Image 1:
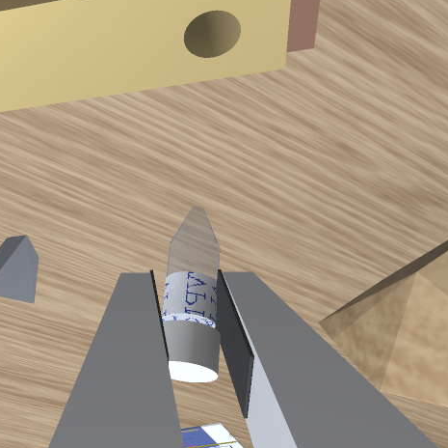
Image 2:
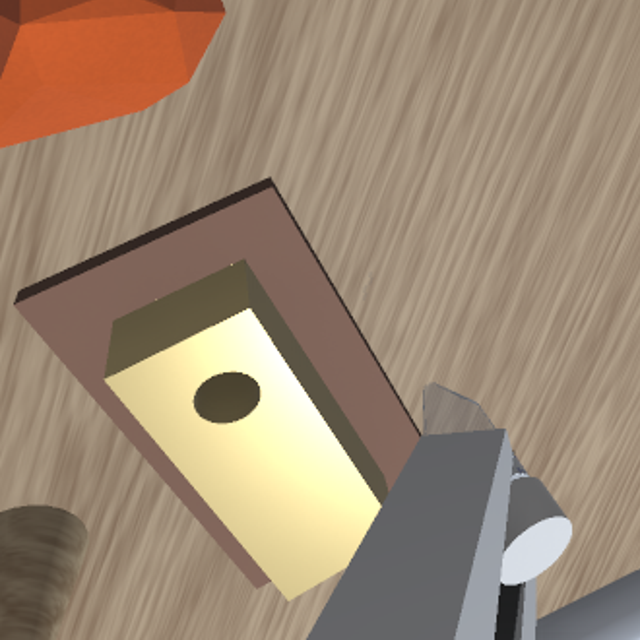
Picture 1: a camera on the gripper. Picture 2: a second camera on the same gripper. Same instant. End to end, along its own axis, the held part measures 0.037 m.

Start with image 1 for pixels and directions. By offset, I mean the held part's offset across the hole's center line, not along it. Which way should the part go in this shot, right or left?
It should go right.

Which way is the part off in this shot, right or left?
It's off to the left.

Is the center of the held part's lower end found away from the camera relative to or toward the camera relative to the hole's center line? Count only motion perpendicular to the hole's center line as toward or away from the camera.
Away

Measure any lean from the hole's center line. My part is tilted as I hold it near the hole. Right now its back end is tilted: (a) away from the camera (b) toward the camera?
a

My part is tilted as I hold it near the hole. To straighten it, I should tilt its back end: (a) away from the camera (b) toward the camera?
b

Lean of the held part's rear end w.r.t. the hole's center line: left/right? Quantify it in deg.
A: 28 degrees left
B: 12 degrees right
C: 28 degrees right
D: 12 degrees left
D

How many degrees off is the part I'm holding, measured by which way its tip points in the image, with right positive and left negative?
12°
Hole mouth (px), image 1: [212, 34]
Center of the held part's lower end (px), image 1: [197, 209]
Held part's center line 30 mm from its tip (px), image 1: [187, 336]
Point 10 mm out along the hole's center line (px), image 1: [219, 66]
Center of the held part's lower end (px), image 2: [429, 388]
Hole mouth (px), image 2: [227, 397]
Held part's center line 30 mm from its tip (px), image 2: [511, 514]
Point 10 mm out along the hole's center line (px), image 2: [229, 432]
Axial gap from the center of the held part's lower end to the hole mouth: 17.9 mm
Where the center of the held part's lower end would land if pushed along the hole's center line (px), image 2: [408, 334]
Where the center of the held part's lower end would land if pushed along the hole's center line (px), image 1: [188, 152]

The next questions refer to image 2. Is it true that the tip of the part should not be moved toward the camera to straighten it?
Yes

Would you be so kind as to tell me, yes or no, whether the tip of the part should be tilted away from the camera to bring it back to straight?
Yes
